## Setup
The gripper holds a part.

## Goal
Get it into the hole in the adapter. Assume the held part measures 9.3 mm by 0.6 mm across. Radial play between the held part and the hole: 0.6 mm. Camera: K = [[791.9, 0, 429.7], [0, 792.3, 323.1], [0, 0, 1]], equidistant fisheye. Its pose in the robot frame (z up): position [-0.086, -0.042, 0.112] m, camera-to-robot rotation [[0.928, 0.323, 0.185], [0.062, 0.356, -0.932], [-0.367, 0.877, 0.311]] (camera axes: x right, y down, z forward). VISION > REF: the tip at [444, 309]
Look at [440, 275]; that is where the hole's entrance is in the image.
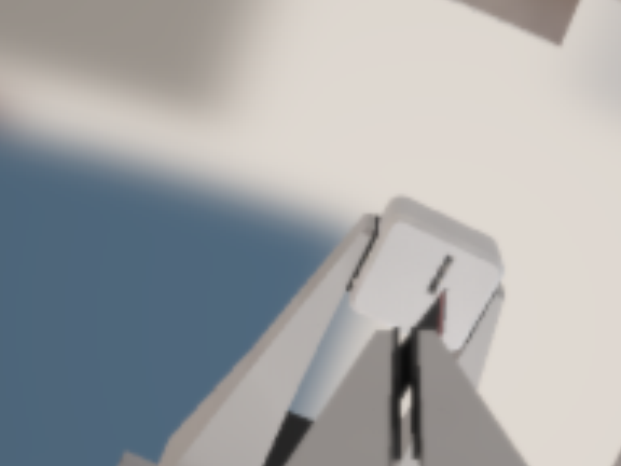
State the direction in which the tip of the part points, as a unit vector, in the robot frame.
[0.25, -0.97, 0.06]

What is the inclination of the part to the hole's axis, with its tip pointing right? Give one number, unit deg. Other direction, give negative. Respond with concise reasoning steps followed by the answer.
Tip at [444, 309]
30 mm back along its center line: [421, 343]
If it were straight, that would be at [452, 379]
The difference has a component of 26.4 px left
At about 5.59 px/mm, that's 26.4 / 5.59 = 4.7 mm
Its tail end leans asin(4.7 / 30) = 9° that way, so its tip points right
=> +9

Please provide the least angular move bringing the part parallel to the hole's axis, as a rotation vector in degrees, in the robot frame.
[8, 1, -15]

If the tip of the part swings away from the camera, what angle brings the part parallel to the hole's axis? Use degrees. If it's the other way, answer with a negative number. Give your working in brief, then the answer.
Tip at [444, 309]
30 mm back along its center line: [421, 343]
If it were straight, that would be at [452, 379]
The difference has a component of 35.9 px toward the camera
At about 4.91 px/mm, that's 35.9 / 4.91 = 7.3 mm
Its tail end leans asin(7.3 / 30) = 14° that way, so its tip points away from the camera
=> -14

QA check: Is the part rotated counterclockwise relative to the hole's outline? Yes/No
Yes

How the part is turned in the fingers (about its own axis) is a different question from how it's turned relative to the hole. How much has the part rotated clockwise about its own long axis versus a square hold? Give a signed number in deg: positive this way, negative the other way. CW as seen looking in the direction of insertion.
+3
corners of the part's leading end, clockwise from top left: [444, 288], [447, 288], [444, 330], [442, 330]
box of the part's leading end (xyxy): [442, 288, 447, 330]
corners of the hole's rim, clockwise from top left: [446, 255], [453, 258], [433, 294], [426, 291]
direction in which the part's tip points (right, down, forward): [0.15, -0.21, 0.96]
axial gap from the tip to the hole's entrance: 19.5 mm
